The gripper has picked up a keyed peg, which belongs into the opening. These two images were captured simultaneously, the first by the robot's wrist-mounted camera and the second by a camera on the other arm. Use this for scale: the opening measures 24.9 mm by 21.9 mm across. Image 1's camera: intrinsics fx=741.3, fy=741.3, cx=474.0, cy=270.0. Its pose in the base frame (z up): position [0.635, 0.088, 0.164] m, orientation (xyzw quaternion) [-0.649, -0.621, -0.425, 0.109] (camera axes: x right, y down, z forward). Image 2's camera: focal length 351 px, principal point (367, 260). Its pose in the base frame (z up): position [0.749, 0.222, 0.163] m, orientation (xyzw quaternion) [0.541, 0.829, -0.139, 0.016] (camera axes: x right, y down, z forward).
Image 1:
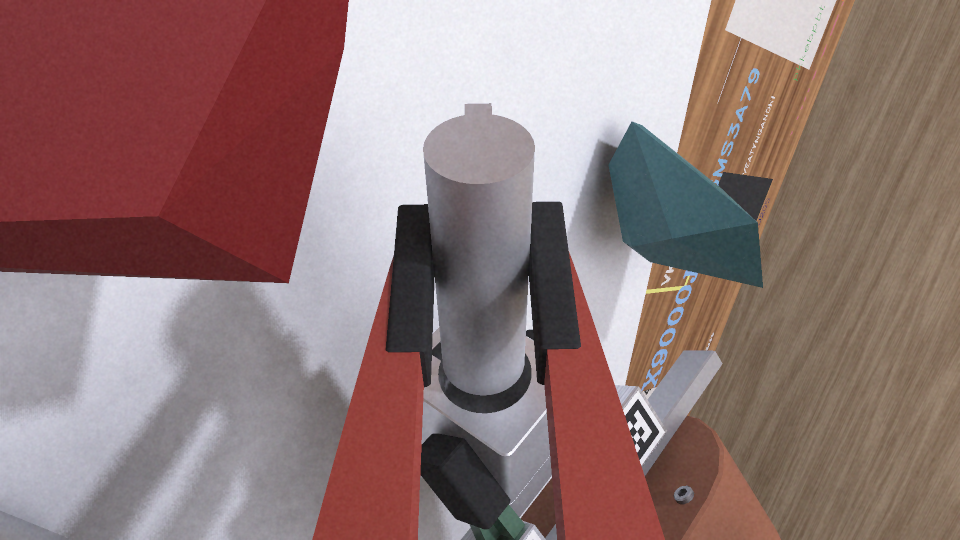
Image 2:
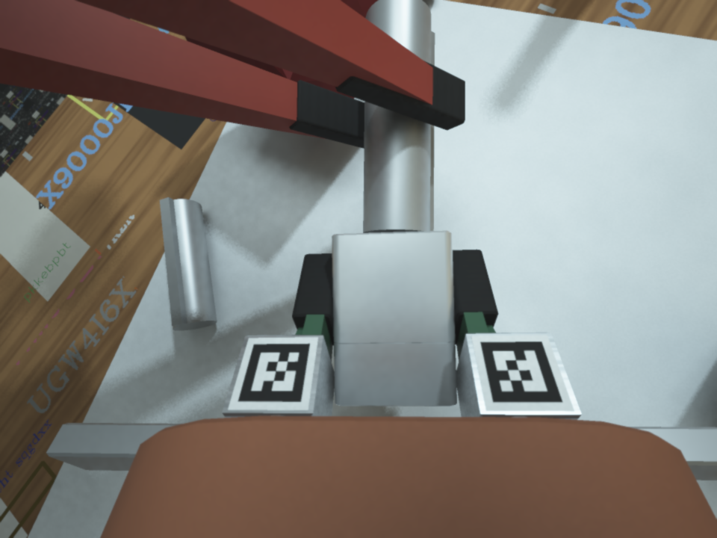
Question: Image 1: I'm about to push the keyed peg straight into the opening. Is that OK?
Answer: Not yet. Turn the keyed peg 51° counterclockwise, as seen from its back end. Move the keyed peg 2.1 mm towards the camera. Then push it straight in.
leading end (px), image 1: (483, 360)
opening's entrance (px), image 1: (484, 372)
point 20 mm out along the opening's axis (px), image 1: (481, 320)
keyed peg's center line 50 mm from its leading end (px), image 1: (480, 201)
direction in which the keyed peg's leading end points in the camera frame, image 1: [0.02, 0.67, 0.74]
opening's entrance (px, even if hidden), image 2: (391, 239)
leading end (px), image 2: (396, 233)
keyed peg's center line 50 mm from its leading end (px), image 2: (397, 62)
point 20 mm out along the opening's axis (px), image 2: (389, 169)
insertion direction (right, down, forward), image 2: [0.02, 1.00, -0.04]
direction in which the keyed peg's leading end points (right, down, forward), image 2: [-0.01, 1.00, -0.03]
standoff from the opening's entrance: 1.7 mm
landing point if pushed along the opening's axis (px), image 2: (396, 239)
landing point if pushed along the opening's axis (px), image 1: (483, 364)

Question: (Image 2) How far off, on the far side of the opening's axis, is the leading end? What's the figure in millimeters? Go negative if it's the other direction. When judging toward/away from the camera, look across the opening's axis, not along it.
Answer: +1.5
